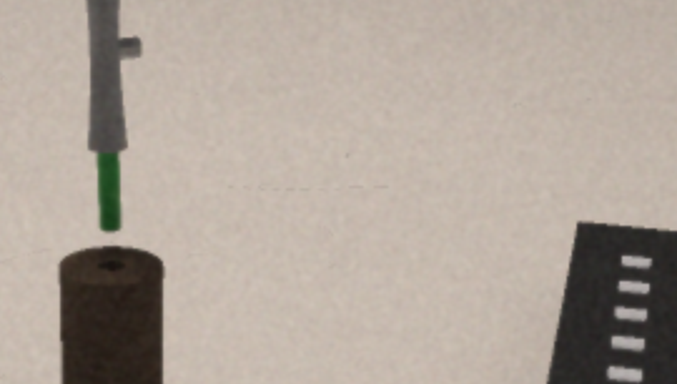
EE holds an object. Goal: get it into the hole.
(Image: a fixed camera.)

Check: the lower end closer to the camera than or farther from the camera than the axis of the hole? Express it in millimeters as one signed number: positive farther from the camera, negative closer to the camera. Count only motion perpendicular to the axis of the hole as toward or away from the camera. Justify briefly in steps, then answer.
Lower end at (110, 227), hole at (111, 265)
Gap along the axis ≈ 3.5 mm
Pushed straight in, it lands at (110, 248)
Its miss has a component of 16.6 px farther from the camera
Scale that way ≈ 2.39 px/mm
Offset = 16.6 / 2.39 = 6.9 mm
Answer: +6.9
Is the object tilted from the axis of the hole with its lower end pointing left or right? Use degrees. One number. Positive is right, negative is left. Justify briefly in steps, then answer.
Lower end at (110, 227)
30 mm back along its center line: (104, 39)
If it were straight, that would be at (109, 37)
The difference has a component of 4.8 px left
At about 6.76 px/mm, that's 4.8 / 6.76 = 0.7 mm
Its tail end leans asin(0.7 / 30) = 1° that way, so its lower end points right
Answer: +1
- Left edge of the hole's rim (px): (98, 265)
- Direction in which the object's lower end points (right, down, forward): [0.02, 0.87, 0.50]
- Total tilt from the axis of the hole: 2°
